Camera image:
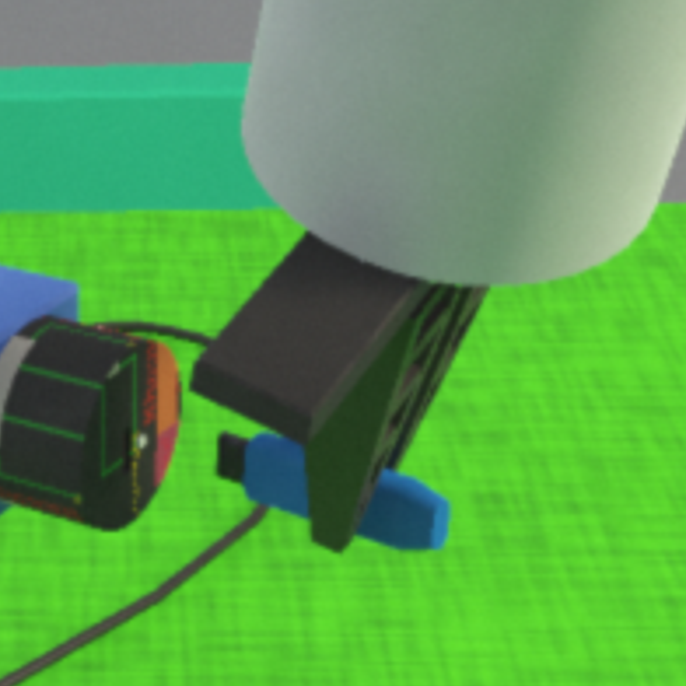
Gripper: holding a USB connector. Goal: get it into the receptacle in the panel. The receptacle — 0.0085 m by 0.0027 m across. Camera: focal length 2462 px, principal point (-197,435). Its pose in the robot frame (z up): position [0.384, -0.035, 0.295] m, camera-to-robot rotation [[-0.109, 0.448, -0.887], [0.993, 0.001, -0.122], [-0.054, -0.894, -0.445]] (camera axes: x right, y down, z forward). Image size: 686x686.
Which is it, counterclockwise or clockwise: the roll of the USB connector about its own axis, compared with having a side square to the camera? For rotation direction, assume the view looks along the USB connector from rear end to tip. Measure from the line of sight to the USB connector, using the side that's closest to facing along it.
counterclockwise
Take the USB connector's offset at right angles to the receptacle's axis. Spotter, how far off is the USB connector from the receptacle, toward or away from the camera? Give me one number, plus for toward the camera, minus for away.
-7 mm
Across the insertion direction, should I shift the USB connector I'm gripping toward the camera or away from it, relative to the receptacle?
I should shift it toward the camera.
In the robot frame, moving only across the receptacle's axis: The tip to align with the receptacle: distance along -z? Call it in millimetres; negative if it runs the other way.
-1
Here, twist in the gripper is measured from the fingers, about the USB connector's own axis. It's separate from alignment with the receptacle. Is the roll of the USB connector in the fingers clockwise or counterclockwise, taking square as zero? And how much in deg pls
Unclear from this view: probably between 36 degrees clockwise and 3 degrees clockwise. I'd look again from closer, or from another side.
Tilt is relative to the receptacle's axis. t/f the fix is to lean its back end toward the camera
false
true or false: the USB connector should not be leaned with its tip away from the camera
true
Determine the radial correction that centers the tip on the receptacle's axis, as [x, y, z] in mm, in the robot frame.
[6.8, -4.1, 0.6]
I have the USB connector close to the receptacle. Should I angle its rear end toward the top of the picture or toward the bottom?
Top
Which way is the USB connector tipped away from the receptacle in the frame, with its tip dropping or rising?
rising
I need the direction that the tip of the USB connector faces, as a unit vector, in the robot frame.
[-0.63, -0.78, -0.03]
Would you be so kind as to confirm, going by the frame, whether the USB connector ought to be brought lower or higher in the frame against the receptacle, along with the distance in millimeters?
Lower, 3 mm
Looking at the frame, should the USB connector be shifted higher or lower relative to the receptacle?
Lower
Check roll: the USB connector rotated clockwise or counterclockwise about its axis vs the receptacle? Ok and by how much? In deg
Unclear from this view: somewhere between 32 degrees clockwise and 1 degree counterclockwise. A closer look or another angle would help.
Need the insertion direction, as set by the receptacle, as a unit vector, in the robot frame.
[-0.52, -0.86, 0.00]
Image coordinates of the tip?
(220,453)
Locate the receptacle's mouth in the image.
(127,451)
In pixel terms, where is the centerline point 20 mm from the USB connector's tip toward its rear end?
(323,487)
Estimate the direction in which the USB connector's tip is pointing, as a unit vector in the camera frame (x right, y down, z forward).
[-0.70, -0.26, 0.66]
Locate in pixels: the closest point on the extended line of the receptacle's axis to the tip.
(196,469)
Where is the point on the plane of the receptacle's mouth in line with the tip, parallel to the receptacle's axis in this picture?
(151,435)
